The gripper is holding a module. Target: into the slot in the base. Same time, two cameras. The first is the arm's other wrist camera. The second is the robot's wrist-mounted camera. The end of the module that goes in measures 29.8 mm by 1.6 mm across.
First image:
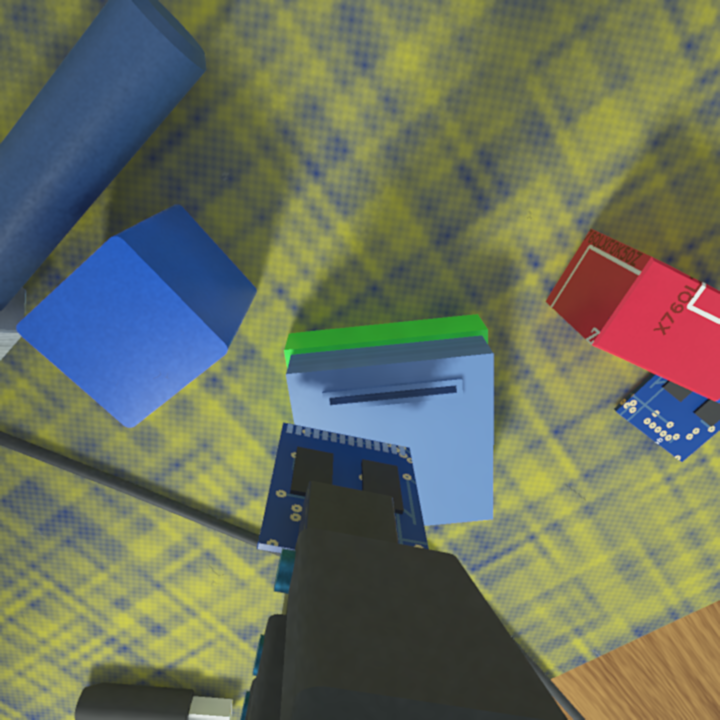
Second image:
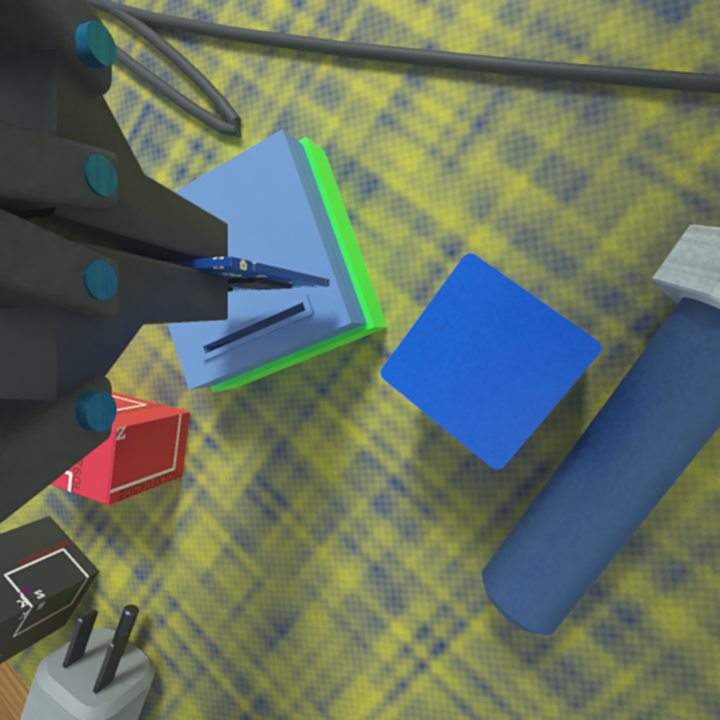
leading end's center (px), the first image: (346, 437)
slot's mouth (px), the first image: (392, 395)
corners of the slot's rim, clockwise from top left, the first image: (328, 397), (456, 385), (456, 392), (329, 405)
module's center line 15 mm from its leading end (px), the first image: (346, 477)
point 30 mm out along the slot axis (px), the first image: (405, 471)
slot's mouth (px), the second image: (252, 329)
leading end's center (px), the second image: (269, 286)
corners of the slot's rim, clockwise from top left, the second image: (202, 346), (302, 301), (305, 310), (205, 354)
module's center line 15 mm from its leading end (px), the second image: (231, 280)
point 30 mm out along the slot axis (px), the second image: (169, 328)
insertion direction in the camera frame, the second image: [0.34, -0.05, 0.94]
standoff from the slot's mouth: 7.1 mm
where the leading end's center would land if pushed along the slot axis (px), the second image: (283, 288)
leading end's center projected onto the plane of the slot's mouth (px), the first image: (346, 421)

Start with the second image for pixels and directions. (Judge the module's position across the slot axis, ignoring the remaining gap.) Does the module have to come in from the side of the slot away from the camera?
No

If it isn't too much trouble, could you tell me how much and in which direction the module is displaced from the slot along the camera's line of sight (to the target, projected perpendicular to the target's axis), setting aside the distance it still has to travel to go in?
8.0 mm toward the camera

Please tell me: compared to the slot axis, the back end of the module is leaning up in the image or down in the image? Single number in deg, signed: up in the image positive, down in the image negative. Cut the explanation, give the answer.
0

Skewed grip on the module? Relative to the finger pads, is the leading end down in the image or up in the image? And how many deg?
up, 3 degrees

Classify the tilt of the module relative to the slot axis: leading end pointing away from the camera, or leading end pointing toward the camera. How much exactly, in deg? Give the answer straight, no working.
0 degrees

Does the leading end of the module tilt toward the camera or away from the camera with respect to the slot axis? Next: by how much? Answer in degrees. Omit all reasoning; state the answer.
0 degrees

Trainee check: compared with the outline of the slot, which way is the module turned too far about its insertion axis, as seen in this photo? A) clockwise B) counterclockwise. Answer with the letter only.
A
